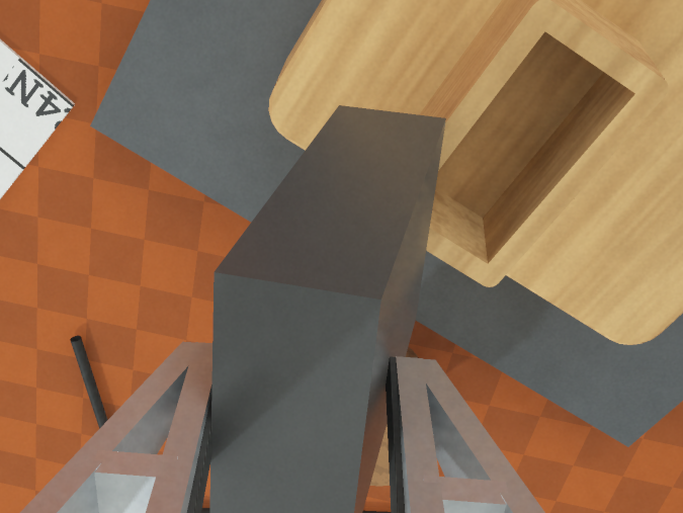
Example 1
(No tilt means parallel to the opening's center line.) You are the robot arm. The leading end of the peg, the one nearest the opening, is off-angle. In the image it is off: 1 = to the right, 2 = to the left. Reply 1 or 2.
1
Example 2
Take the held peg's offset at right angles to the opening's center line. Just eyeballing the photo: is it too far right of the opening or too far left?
It's too far left.
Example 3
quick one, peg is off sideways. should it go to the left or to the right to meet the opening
to the right
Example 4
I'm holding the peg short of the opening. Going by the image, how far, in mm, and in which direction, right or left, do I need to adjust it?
23 mm, right
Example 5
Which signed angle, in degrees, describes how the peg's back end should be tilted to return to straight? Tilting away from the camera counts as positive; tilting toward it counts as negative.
+5°
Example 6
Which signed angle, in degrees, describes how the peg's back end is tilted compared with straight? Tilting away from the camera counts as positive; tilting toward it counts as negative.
-5°
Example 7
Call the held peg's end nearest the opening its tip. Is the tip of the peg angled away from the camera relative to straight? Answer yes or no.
yes
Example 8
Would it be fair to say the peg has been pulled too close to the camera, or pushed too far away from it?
pushed
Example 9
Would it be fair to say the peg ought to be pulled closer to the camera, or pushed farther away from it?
pulled
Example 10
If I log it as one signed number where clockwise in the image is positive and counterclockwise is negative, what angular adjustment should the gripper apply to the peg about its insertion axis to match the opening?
28°
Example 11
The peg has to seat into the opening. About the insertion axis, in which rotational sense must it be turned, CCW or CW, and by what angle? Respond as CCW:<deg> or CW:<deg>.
CW:28
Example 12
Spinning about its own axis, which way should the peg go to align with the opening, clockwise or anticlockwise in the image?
It should go clockwise.
